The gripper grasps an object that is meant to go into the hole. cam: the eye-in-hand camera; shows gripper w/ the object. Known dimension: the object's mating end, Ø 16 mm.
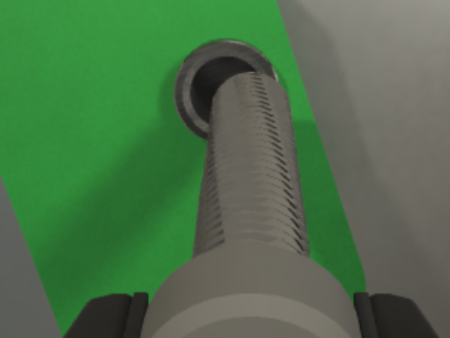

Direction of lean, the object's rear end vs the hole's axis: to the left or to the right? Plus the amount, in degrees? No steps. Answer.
2 degrees left
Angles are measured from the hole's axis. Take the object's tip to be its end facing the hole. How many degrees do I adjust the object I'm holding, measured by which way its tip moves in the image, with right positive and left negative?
-2°
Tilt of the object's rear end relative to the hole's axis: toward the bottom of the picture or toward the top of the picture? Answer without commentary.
Down
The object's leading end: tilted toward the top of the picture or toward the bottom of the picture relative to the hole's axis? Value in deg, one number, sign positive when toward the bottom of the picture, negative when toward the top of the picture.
-11
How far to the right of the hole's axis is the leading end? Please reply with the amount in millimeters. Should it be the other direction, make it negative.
+4.5
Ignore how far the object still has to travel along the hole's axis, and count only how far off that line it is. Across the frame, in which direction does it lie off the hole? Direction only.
right
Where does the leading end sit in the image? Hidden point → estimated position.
(251, 108)
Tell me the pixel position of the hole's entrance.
(226, 93)
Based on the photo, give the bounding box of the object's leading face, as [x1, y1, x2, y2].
[214, 73, 287, 142]
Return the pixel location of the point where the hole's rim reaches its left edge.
(189, 93)
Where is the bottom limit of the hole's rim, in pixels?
(226, 130)
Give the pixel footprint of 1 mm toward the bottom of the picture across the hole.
4.5
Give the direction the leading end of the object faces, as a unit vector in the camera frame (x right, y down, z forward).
[0.00, -0.33, 0.94]
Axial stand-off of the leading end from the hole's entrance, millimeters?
Hard to tell from nearly end-on: about 19 to 40 mm. A look from the side would settle it.
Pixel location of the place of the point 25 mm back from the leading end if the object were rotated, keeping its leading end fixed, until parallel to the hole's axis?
(256, 130)
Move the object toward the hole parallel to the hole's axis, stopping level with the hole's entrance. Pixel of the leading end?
(247, 94)
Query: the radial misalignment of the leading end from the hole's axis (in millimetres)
4.5
